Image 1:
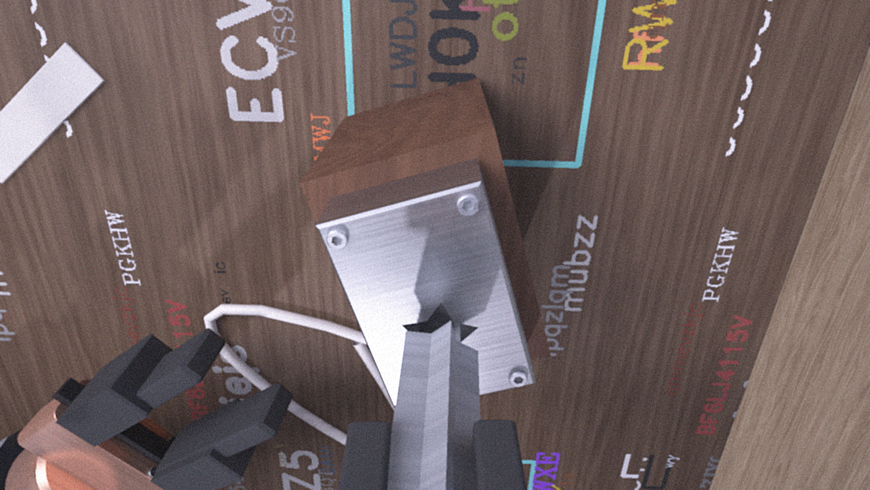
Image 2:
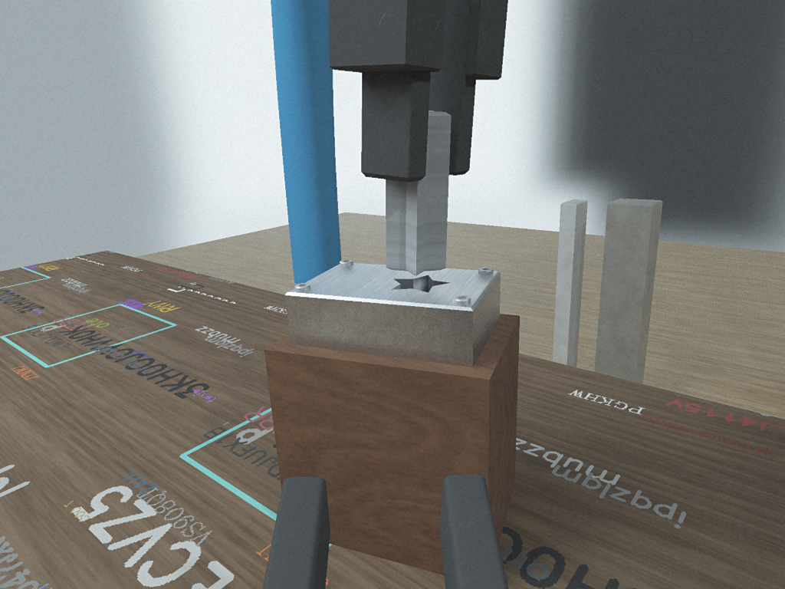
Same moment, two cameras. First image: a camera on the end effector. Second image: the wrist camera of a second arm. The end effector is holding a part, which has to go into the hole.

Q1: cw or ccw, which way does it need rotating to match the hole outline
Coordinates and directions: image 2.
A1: ccw
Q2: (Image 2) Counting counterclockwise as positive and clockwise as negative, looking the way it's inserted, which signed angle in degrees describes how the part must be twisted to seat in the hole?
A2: 16°
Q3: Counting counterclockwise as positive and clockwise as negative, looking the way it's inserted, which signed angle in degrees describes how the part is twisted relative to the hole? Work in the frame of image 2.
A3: -16°
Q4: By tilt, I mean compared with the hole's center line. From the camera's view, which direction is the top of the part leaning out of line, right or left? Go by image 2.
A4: Right
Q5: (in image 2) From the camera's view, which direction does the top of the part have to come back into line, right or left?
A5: Left
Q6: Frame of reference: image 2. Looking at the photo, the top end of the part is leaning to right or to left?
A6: right
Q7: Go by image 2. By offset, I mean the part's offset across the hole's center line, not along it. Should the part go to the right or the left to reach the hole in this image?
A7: The right
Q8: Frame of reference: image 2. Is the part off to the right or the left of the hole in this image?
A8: The left
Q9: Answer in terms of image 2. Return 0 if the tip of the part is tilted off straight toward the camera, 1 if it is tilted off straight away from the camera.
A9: 1
